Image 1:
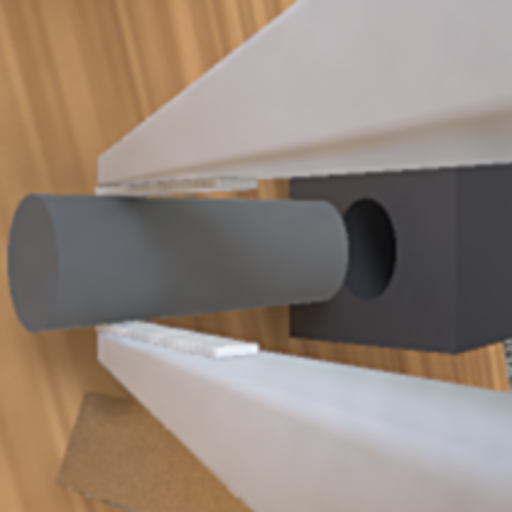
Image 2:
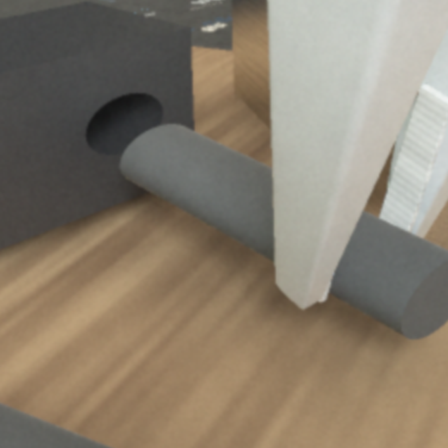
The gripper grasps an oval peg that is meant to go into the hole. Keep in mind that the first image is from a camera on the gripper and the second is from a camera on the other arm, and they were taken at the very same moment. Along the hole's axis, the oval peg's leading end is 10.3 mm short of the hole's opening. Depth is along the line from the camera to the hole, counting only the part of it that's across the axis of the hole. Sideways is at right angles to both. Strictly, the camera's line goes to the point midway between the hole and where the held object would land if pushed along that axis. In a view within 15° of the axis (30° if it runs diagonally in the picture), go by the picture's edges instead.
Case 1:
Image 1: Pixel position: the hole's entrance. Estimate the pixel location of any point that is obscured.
(365, 249)
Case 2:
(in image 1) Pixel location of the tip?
(321, 250)
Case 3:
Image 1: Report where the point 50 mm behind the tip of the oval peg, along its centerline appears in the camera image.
(128, 259)
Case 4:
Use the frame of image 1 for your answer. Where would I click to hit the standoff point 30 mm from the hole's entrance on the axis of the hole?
(280, 253)
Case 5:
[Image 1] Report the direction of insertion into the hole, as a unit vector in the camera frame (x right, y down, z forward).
[0.70, 0.00, 0.71]
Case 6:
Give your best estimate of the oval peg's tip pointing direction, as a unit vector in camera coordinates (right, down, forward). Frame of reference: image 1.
[0.75, 0.00, 0.67]
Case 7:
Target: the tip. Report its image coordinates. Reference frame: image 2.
(157, 152)
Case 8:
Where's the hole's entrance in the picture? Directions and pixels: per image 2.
(125, 123)
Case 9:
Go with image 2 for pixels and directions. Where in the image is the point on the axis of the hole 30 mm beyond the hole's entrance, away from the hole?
(221, 162)
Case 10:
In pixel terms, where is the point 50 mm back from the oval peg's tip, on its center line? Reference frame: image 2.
(347, 250)
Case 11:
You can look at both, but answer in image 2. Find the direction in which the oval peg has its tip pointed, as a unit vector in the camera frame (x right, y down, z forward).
[-0.69, -0.20, 0.70]
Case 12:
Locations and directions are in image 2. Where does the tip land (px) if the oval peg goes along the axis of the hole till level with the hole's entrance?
(127, 140)
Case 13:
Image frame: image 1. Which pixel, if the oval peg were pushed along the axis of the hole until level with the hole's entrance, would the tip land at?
(348, 249)
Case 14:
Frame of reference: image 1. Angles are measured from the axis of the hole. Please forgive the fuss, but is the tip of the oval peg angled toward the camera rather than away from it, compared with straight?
Yes
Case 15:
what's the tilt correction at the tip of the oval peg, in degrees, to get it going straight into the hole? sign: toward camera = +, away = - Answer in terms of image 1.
-3.7°
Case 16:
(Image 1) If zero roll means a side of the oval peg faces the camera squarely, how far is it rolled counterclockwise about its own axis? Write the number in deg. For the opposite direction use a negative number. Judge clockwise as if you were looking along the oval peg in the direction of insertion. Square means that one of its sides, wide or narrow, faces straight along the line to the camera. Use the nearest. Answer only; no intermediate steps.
-3.2
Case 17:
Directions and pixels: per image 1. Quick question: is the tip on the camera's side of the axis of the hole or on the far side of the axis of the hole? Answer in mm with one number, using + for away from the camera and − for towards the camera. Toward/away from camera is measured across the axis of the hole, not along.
3.7
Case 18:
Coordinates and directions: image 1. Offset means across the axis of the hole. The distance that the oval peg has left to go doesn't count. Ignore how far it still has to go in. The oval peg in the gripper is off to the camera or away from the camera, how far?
Away from the camera, 3.7 mm.
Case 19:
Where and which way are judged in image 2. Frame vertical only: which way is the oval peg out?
Toward the bottom
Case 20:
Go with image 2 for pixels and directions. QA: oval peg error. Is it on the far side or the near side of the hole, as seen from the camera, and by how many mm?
Far side, 2.1 mm
